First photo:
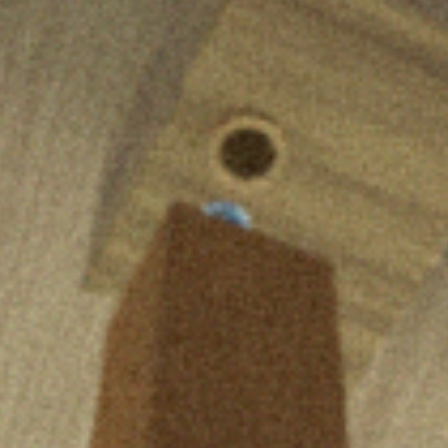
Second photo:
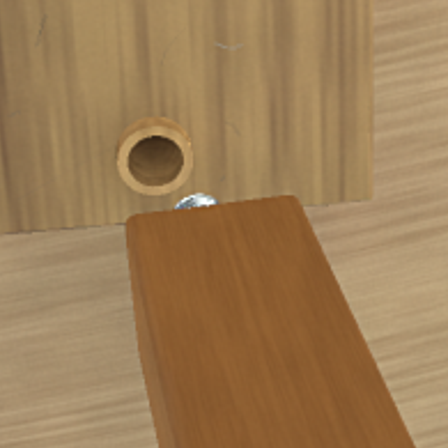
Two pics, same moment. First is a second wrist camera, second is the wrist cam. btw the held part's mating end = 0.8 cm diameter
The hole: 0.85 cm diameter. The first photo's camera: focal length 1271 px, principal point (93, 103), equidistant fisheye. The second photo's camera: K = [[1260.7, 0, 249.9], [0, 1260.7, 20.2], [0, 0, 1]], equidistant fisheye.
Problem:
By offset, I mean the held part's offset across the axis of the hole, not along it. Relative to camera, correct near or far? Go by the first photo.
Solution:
Near
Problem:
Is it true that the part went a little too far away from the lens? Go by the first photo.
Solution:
Yes
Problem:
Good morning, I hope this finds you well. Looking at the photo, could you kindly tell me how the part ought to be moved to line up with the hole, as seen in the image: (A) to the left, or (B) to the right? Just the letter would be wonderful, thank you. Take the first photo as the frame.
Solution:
B
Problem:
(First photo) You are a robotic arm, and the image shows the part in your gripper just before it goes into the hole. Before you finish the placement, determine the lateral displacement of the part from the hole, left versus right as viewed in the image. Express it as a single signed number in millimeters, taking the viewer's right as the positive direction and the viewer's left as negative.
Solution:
-4 mm
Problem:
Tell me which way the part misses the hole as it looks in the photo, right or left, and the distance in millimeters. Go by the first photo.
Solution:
Left, 4 millimeters
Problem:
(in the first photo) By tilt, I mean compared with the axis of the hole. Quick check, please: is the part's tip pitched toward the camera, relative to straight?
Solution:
Yes
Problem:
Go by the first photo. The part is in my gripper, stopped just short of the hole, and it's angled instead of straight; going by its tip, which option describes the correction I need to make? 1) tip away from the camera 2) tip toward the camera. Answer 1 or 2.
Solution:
1
